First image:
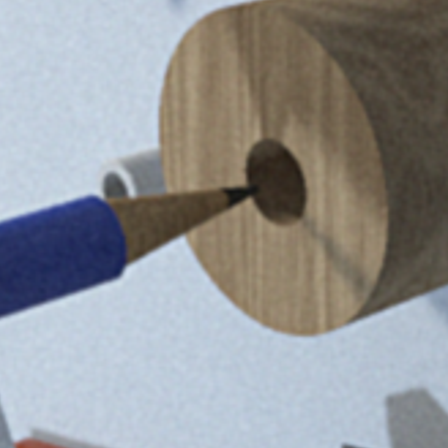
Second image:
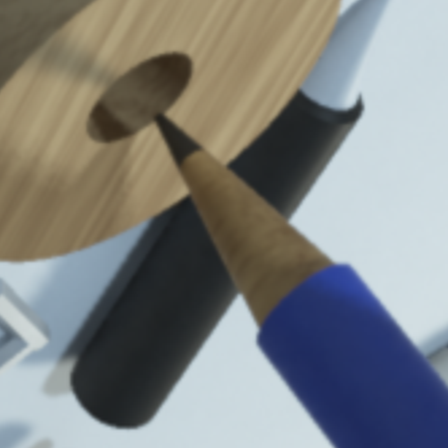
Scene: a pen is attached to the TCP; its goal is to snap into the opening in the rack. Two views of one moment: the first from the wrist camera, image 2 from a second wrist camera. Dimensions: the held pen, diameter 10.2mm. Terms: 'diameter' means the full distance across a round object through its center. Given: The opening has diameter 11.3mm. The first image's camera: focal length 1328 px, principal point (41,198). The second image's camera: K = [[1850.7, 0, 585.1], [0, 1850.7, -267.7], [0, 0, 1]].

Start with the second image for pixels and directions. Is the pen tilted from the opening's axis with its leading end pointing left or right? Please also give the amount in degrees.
0 degrees
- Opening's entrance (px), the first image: (275,183)
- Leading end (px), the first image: (257,188)
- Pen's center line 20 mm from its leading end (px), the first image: (122,231)
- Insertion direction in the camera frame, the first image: [0.84, -0.25, 0.47]
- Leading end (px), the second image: (158,116)
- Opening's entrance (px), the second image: (140,97)
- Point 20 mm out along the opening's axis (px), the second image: (265,257)
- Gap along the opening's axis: 2.7 mm
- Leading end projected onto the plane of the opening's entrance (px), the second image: (142,96)
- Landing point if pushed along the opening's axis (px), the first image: (274,183)
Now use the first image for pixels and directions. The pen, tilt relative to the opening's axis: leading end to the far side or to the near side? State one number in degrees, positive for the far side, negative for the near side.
0
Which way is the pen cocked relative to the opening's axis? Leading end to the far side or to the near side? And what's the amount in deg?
0 degrees
